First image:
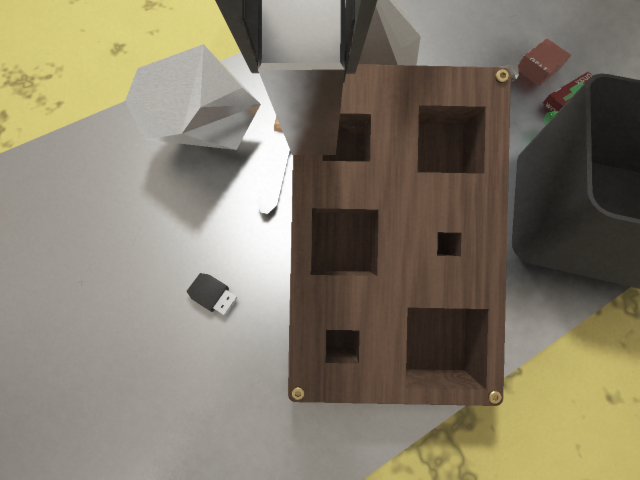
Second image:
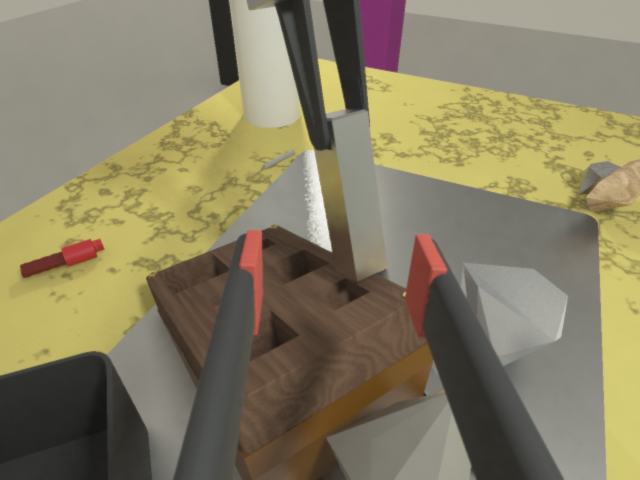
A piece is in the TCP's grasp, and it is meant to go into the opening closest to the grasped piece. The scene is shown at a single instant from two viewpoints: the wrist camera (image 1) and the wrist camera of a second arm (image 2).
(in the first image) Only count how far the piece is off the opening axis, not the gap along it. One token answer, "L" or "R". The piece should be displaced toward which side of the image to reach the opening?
R

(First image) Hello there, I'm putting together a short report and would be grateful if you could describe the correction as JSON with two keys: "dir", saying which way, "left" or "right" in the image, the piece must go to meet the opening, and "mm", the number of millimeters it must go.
{"dir": "right", "mm": 17.2}

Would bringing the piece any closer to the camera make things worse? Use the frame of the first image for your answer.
Yes

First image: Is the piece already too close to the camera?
Yes

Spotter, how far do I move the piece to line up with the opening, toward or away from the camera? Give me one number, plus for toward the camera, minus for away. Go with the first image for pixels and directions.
-2.5 mm
